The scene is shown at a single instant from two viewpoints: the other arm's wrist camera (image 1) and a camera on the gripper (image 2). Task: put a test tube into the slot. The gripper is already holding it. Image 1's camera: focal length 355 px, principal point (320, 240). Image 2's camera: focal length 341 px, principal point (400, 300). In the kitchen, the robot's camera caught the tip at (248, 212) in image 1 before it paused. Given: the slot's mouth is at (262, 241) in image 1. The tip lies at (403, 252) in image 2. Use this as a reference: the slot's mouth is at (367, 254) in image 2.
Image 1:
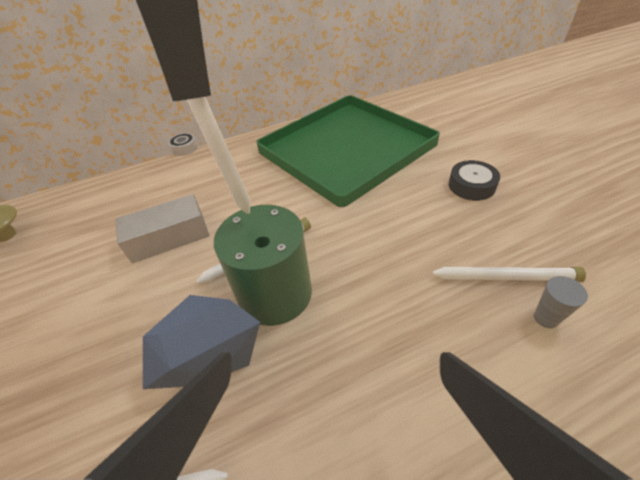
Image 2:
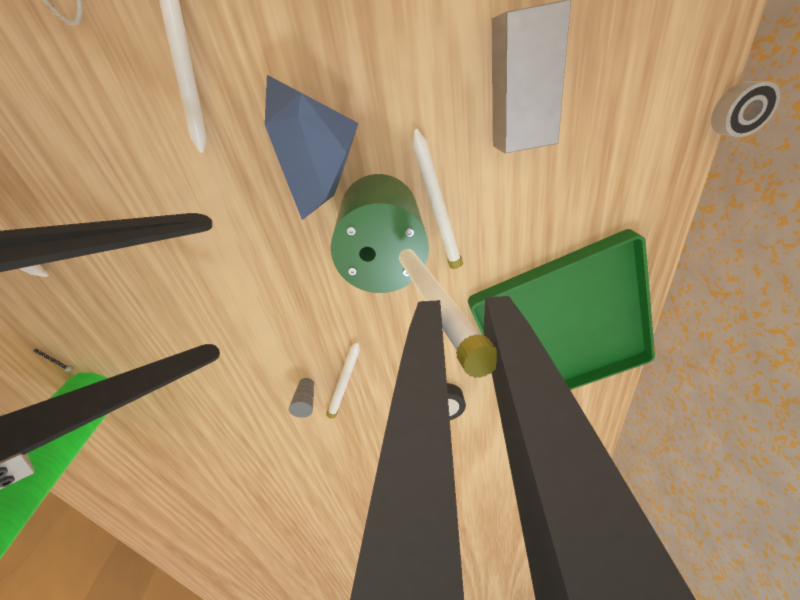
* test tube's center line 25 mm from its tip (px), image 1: (232, 179)
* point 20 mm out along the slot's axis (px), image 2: (366, 271)

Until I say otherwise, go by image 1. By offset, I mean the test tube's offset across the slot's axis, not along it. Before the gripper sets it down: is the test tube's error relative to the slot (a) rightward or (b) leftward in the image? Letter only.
b

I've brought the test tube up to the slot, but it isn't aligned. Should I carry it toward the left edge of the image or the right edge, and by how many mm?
The right edge, 3.3 mm
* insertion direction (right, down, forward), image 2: [-0.06, -0.55, 0.83]

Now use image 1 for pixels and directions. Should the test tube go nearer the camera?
Yes
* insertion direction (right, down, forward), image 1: [0.07, 0.68, 0.73]
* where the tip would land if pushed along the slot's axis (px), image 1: (250, 221)
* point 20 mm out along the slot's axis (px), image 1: (255, 218)

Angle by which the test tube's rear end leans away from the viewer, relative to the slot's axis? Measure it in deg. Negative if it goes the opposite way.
9

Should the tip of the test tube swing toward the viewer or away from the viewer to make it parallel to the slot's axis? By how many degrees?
9° away
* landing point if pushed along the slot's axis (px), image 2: (402, 246)
